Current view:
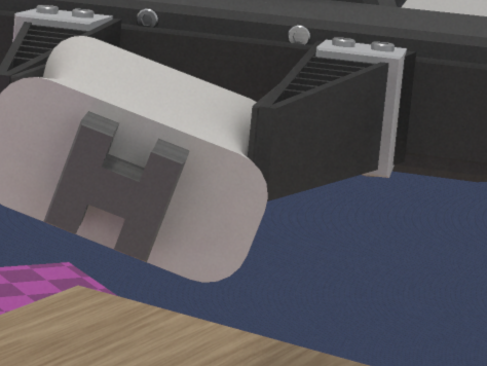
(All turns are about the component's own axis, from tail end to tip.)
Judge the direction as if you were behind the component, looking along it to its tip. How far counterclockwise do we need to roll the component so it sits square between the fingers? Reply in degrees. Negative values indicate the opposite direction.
-16
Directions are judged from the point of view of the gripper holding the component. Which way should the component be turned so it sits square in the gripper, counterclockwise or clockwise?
clockwise
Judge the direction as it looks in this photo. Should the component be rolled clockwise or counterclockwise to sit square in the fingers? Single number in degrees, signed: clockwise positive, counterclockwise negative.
-16
